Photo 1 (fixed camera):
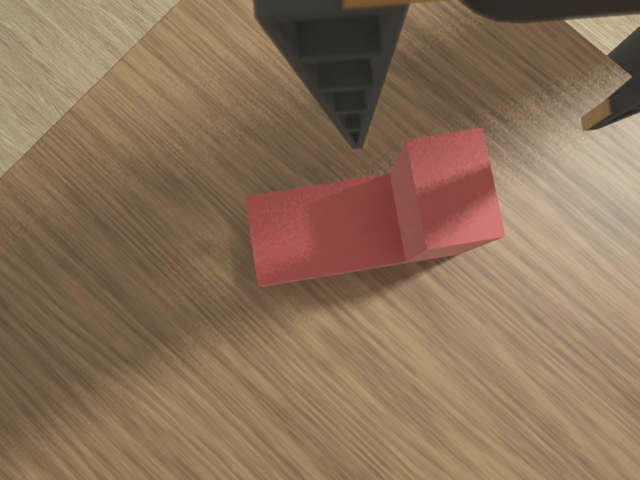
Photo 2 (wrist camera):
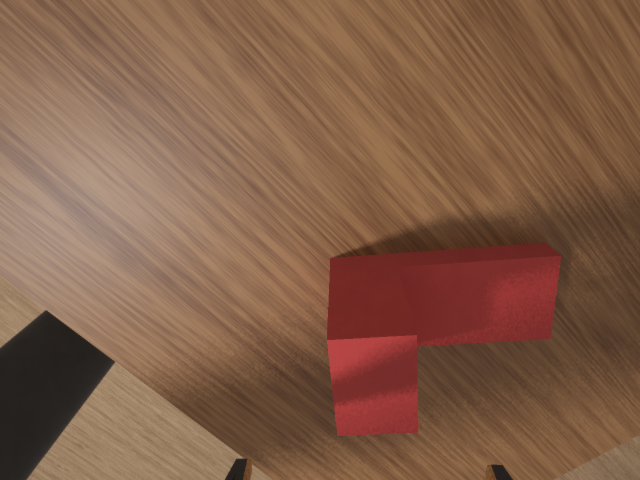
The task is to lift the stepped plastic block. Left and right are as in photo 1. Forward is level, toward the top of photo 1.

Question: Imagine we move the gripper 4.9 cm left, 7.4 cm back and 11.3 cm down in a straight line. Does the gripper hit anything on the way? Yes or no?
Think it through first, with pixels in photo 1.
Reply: Path of the gripper's tip: (473, 132) to (330, 332)
Height above the table: 8.6 cm to -2.7 cm
After 6.6 cm, a finger hits the stepped plastic block at (479, 244).
Answer: Yes
